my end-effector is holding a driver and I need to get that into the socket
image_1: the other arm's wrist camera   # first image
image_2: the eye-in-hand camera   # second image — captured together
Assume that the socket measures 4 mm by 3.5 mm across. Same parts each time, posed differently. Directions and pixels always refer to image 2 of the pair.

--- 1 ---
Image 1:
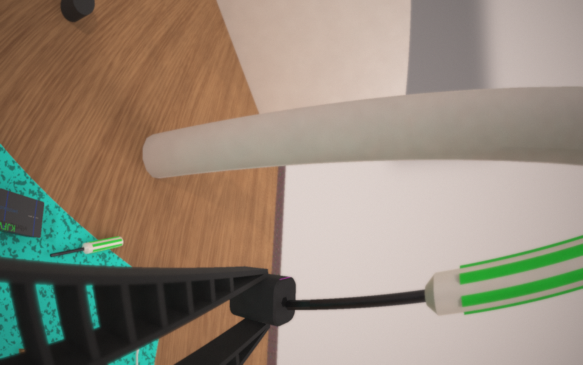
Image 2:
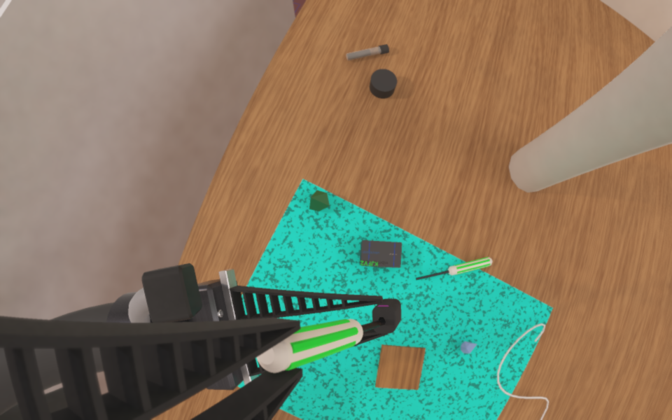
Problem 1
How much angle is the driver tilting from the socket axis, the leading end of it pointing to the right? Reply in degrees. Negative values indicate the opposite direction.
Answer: 5
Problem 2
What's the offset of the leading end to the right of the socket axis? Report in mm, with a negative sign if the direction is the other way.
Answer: 1.0
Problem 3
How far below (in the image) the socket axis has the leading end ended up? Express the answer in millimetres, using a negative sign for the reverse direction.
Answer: 1.1
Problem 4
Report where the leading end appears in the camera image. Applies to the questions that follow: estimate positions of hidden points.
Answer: [382, 322]
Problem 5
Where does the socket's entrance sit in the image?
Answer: [381, 319]
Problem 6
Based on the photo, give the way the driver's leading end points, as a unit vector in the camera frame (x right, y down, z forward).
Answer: [0.42, 0.21, 0.89]

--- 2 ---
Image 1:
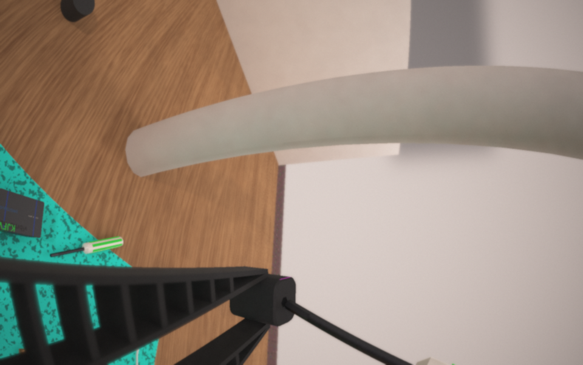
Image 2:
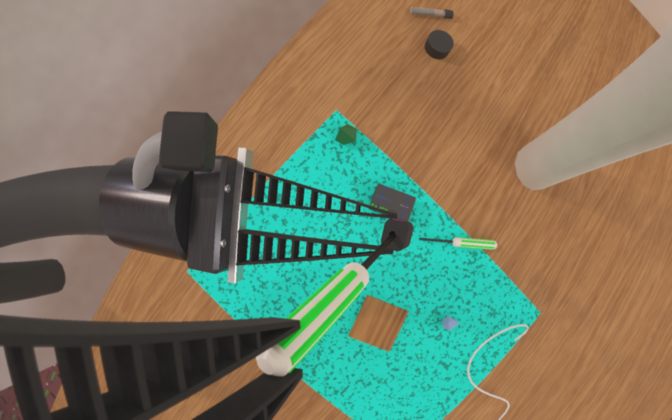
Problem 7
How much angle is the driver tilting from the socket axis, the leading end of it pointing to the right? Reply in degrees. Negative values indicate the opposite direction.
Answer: 8
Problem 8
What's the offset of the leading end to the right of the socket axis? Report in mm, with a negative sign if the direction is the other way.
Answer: 0.7
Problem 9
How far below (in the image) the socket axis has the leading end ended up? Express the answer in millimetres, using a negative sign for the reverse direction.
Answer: 0.9
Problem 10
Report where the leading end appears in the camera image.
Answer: [393, 235]
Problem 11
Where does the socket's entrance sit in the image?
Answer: [392, 234]
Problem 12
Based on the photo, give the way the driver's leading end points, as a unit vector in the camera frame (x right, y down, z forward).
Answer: [0.46, -0.27, 0.85]

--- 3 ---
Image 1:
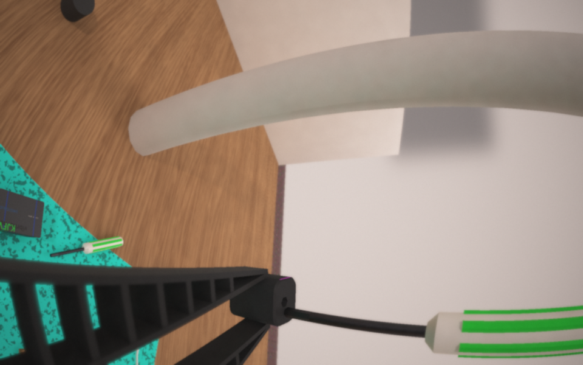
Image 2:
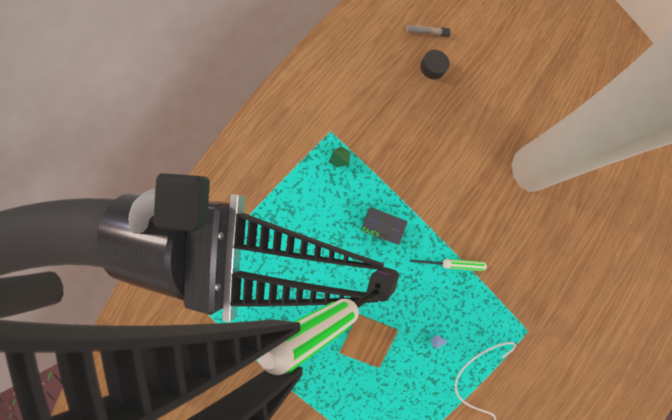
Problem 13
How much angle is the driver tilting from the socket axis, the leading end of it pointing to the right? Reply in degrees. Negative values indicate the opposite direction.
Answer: 2
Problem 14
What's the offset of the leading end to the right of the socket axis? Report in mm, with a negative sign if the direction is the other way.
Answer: -0.6
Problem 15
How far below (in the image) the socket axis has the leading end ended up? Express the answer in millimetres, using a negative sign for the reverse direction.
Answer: 3.5
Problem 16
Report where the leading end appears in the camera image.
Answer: [376, 292]
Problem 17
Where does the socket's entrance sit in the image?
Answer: [377, 286]
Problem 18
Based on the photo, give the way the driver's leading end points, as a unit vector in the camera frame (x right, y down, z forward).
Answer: [0.38, 0.05, 0.93]

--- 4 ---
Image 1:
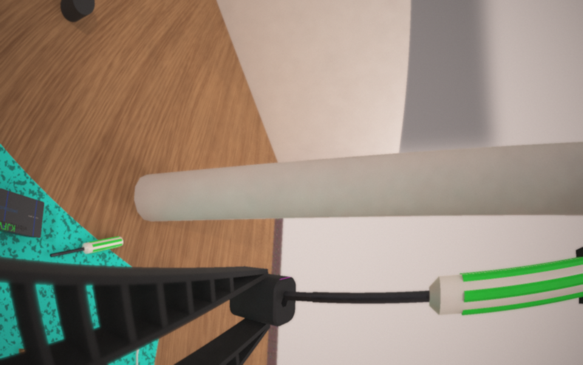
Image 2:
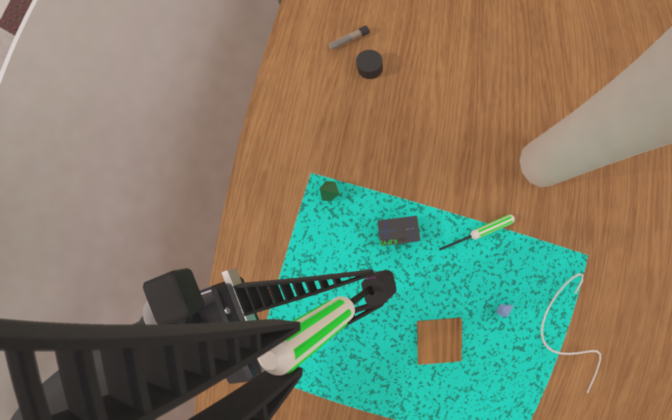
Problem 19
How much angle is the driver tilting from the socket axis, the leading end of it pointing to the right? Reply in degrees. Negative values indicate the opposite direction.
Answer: -7
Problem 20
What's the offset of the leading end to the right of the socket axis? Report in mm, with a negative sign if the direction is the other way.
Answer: -0.7
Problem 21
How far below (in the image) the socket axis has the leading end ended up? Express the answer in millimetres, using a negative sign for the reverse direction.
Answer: -2.3
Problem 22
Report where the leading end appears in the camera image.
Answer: [370, 288]
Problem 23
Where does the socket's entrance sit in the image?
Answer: [371, 292]
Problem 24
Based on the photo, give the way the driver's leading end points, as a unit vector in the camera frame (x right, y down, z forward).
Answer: [0.34, 0.03, 0.94]

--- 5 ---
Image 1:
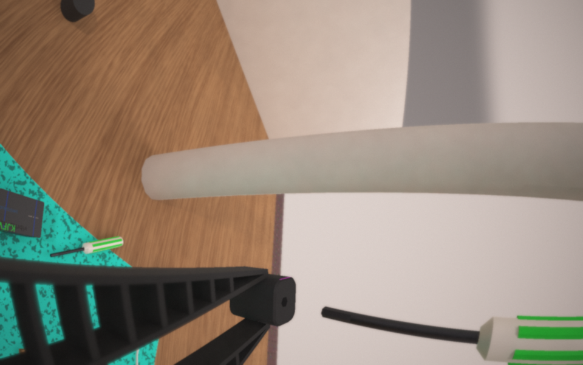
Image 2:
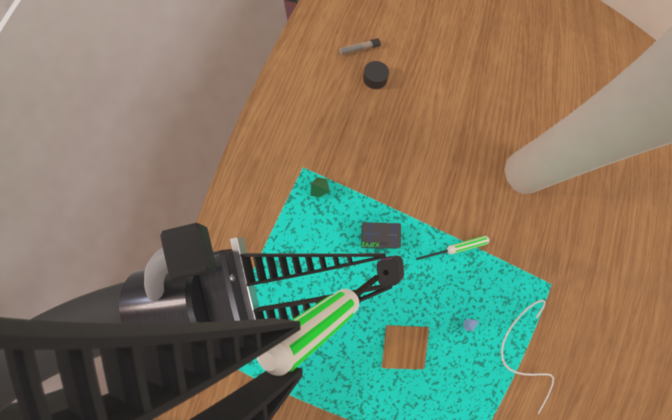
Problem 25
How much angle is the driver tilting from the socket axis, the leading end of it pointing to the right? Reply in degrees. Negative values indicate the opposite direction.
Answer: 3
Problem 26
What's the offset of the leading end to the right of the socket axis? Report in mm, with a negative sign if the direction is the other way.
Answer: -2.0
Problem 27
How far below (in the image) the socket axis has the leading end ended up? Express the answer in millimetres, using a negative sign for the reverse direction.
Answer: 0.5
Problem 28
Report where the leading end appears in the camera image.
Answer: [377, 277]
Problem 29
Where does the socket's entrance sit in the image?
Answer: [385, 272]
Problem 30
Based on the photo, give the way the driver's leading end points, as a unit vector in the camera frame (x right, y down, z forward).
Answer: [0.38, -0.04, 0.92]
